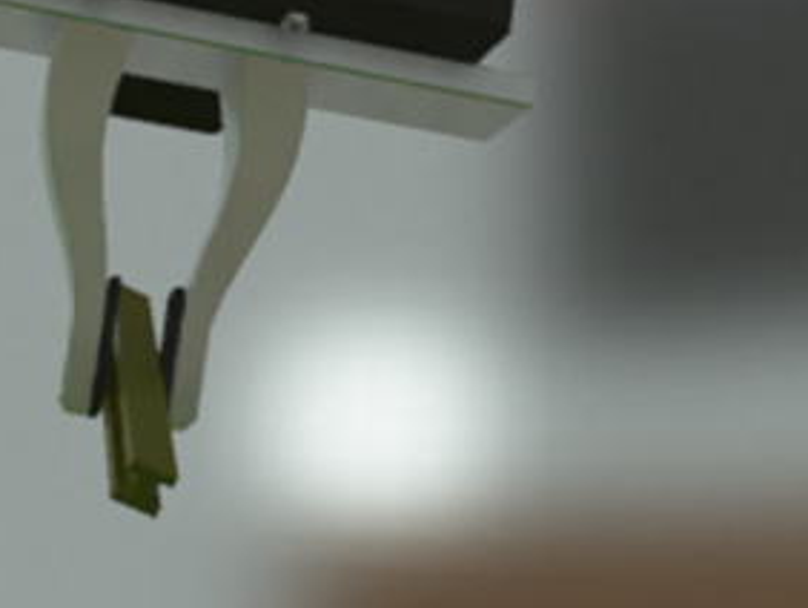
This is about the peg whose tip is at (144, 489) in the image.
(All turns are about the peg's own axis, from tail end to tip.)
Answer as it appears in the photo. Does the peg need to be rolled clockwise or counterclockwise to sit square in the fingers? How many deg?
Counterclockwise, 16°

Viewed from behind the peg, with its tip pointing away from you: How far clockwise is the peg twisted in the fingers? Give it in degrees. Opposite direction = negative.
-16

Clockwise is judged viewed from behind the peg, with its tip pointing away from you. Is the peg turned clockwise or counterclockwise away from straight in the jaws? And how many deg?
Counterclockwise, 16°

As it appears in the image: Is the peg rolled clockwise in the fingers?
Yes
